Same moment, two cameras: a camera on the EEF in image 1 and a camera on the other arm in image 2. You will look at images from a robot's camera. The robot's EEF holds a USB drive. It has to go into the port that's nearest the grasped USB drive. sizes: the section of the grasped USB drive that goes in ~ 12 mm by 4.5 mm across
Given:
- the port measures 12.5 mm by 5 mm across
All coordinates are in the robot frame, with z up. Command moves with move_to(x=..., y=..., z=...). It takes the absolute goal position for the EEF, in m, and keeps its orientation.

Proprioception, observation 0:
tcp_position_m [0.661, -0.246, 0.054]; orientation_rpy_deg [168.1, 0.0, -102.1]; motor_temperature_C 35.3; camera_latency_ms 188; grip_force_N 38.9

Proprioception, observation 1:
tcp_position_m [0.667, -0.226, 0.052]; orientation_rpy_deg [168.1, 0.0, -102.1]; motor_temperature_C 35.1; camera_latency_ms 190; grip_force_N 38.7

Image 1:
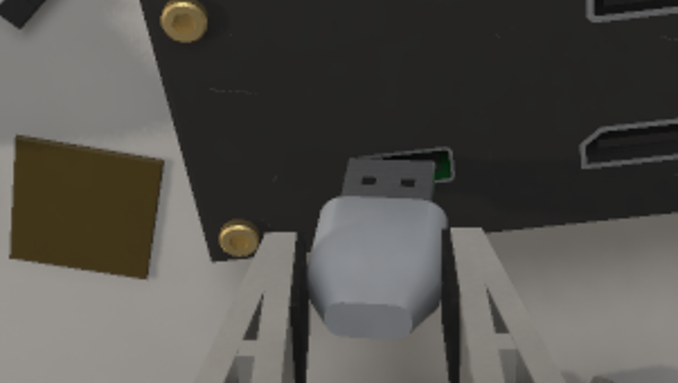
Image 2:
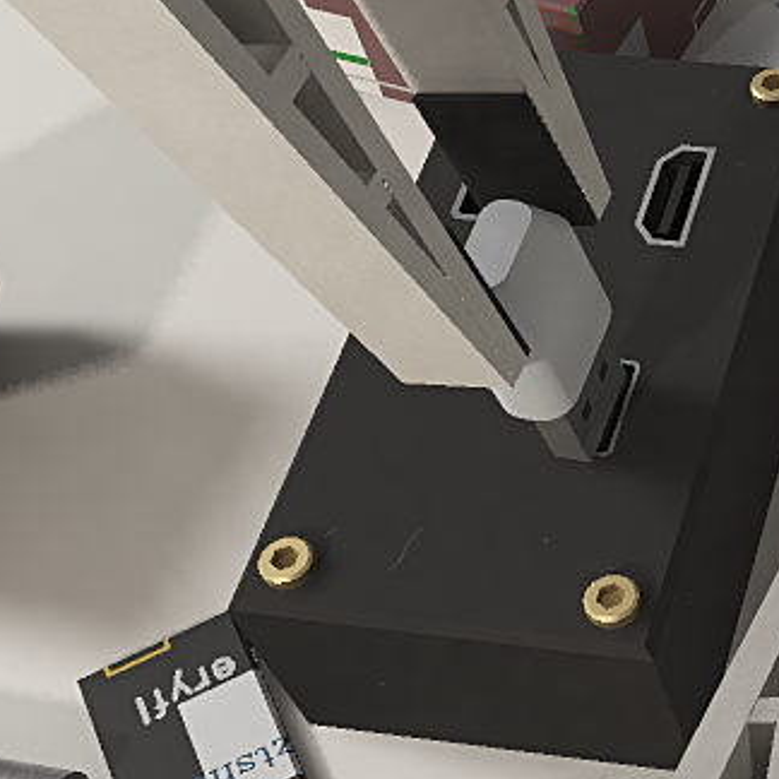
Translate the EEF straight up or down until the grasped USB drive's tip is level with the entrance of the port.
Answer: move_to(x=0.667, y=-0.226, z=0.051)
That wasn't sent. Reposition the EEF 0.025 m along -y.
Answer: move_to(x=0.667, y=-0.251, z=0.052)
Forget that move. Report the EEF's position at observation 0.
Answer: [0.661, -0.246, 0.054]
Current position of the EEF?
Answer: [0.667, -0.226, 0.052]
